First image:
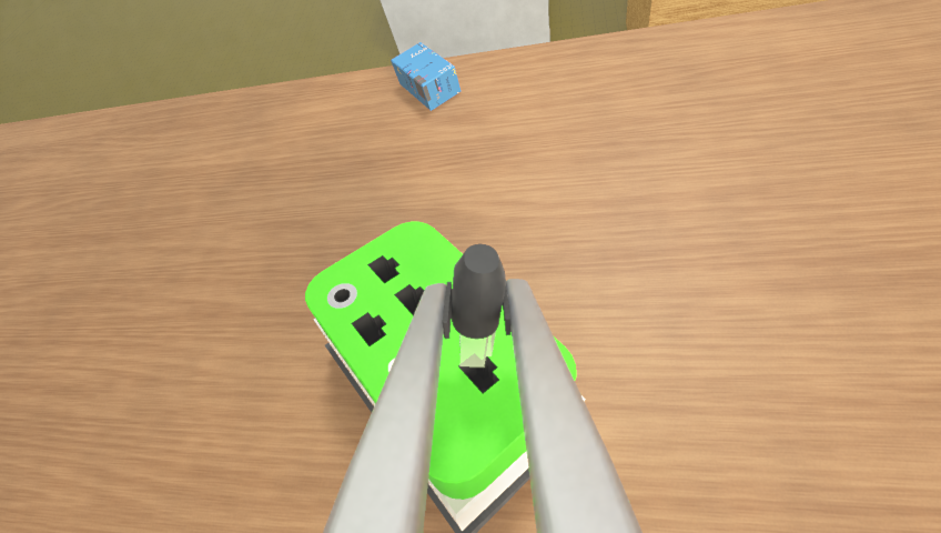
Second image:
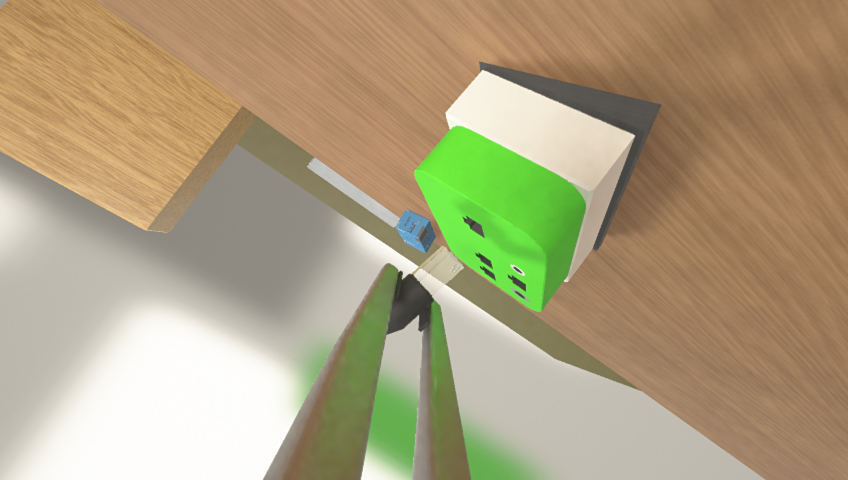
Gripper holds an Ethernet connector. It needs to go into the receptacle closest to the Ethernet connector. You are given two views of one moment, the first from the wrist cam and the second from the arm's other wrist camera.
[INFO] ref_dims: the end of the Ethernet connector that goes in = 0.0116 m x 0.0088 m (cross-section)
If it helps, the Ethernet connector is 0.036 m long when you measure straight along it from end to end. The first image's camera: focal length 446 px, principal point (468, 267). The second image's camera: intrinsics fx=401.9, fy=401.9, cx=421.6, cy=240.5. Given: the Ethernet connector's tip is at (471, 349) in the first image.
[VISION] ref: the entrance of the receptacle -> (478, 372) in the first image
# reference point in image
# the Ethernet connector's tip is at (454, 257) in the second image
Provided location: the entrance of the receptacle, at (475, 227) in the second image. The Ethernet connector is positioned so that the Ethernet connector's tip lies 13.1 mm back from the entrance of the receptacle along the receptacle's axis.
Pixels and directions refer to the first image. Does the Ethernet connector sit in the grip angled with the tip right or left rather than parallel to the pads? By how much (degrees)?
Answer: left, 8 degrees
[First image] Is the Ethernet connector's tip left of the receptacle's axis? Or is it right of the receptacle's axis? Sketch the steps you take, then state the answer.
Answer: Tip at (471, 349), receptacle at (478, 372)
Gap along the axis ≈ 13.1 mm
Pushed straight in, it lands at (474, 369)
Its miss has a component of 3.6 px left
Scale that way ≈ 3.31 px/mm
Offset = 3.6 / 3.31 = 1.1 mm
Final answer: left
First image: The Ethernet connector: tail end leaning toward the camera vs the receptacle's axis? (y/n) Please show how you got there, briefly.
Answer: Tip at (471, 349)
30 mm back along its center line: (479, 276)
If it were straight, that would be at (462, 287)
The difference has a component of 9.6 px away from the camera
At about 3.52 px/mm, that's 9.6 / 3.52 = 2.7 mm
Its tail end leans asin(2.7 / 30) = 5° that way, so its tip points toward the camera
Final answer: no
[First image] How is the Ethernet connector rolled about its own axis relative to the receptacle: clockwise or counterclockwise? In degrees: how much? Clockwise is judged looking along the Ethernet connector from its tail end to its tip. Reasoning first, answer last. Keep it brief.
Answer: Across its tip, its midline runs from (455, 348) to (487, 349)
Matched to the receptacle, that would run from (459, 357) to (483, 341)
So it's rolled about 38° clockwise
Final answer: clockwise, 38 degrees
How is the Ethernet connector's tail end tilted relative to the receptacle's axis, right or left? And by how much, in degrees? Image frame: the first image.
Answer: right, 8 degrees
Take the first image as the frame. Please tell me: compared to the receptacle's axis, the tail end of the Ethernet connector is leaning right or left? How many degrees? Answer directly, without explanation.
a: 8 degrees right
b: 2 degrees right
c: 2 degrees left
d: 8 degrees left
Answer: a
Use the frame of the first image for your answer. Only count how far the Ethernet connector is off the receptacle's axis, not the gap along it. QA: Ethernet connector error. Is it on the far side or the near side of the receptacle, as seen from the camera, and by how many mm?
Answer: Far side, 1.3 mm
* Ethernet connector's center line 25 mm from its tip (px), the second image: (401, 305)
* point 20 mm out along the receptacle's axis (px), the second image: (440, 270)
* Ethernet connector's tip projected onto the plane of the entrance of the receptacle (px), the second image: (476, 229)
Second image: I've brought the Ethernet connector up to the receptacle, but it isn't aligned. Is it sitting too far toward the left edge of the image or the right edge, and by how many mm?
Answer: The right edge, 0.8 mm
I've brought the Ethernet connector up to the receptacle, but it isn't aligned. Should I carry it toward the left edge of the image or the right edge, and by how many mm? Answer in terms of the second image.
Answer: The left edge, 0.8 mm
